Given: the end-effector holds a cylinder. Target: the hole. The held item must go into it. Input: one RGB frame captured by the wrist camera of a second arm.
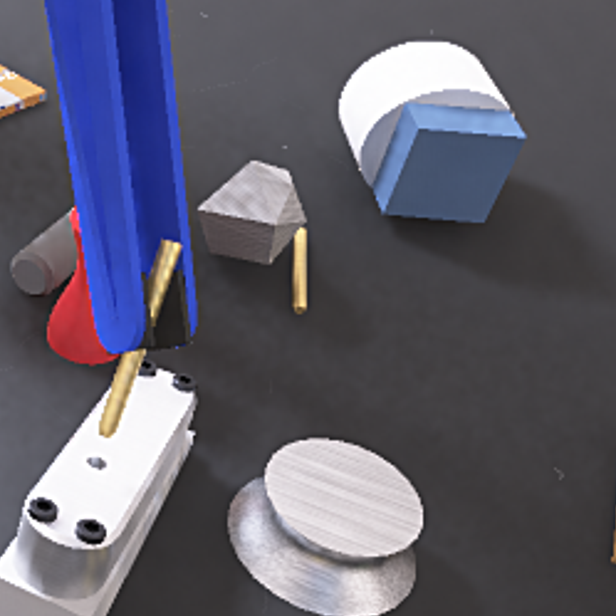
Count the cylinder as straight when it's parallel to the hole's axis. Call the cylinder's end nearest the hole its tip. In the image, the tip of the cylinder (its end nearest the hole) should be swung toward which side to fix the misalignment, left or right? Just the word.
right

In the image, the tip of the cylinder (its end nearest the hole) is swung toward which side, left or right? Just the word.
left

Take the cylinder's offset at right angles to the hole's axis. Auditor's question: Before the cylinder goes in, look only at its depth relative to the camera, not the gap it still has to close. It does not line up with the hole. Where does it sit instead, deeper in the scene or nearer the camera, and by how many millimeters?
Nearer the camera, 3 mm

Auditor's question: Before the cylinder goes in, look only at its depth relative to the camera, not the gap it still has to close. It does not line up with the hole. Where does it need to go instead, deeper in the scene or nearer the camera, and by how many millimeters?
Deeper in the scene, 3 mm

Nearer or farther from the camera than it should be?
nearer

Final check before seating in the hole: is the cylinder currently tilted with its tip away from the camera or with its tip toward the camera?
It is tilted with its tip 21° toward the camera.

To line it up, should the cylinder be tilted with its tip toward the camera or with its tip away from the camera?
Tilt it 21° with its tip away from the camera.
